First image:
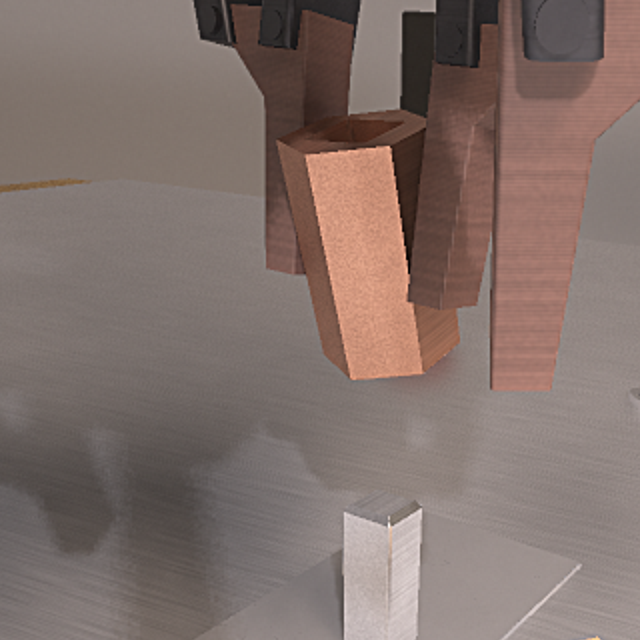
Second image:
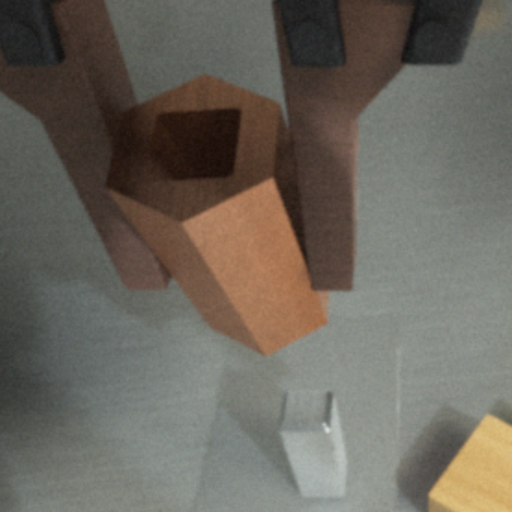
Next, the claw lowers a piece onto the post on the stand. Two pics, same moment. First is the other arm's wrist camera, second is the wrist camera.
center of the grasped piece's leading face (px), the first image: [391, 349]
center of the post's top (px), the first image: [383, 502]
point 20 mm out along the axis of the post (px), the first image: [384, 413]
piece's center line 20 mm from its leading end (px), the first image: [375, 251]
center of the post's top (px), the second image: [305, 407]
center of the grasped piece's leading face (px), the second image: [271, 297]
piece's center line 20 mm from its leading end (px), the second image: [240, 236]
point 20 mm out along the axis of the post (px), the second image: [291, 354]
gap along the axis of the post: 31.2 mm
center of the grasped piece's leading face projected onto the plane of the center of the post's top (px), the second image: [296, 387]
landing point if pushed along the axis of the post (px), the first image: [388, 489]
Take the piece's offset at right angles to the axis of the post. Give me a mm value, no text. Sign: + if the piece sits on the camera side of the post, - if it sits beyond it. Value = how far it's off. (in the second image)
-6.7
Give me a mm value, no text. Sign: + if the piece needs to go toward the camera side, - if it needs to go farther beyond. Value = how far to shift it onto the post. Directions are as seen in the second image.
6.7
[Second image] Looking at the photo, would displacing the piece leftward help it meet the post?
No
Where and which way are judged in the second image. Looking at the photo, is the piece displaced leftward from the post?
Yes
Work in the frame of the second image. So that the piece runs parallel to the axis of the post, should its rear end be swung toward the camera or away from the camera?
away
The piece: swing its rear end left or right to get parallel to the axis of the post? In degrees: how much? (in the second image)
6.8° right
